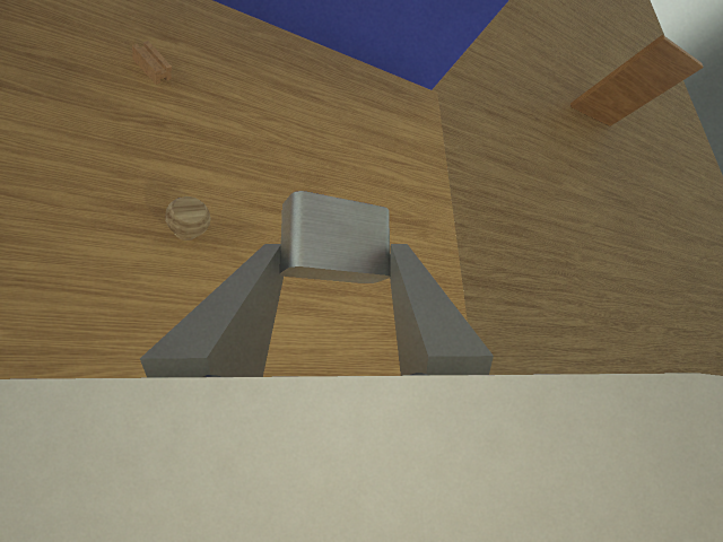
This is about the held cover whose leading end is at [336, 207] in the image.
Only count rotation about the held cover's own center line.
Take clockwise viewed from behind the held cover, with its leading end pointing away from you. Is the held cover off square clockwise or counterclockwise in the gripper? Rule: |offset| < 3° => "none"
clockwise

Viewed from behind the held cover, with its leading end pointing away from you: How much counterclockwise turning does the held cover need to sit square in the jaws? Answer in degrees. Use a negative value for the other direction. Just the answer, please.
26

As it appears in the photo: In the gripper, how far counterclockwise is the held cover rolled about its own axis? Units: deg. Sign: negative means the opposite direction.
-26

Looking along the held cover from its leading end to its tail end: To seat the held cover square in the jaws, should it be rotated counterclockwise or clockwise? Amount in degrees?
clockwise, 26°
